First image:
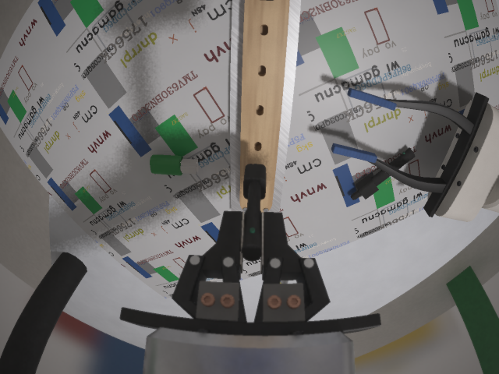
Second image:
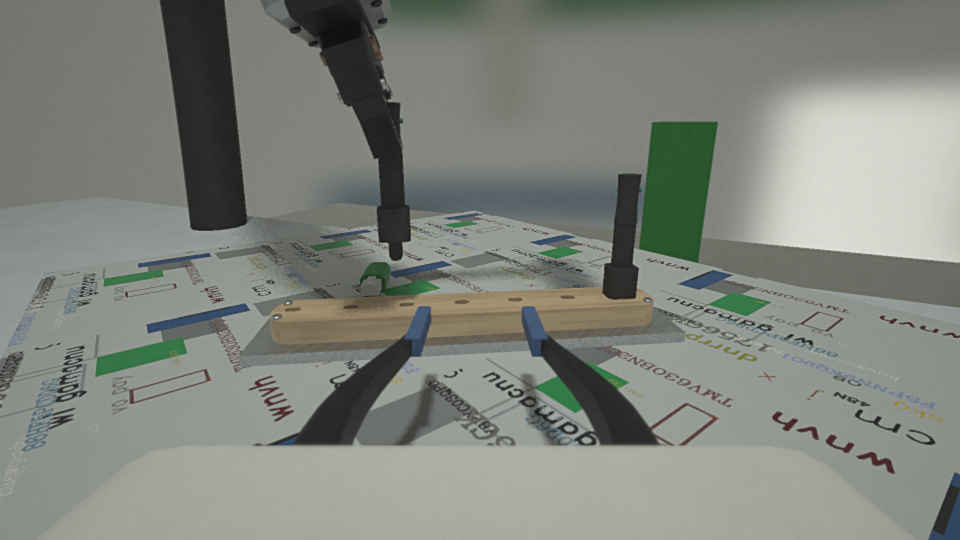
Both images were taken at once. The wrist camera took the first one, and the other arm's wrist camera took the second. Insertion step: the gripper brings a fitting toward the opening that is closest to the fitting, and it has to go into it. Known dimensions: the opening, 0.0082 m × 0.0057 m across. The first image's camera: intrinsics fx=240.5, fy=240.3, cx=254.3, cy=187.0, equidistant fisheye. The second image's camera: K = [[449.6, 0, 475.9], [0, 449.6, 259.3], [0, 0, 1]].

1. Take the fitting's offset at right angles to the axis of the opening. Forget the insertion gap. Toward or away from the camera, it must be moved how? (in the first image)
Toward the camera

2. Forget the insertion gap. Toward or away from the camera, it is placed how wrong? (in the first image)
Too far away from the camera

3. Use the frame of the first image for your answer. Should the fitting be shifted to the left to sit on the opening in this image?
No
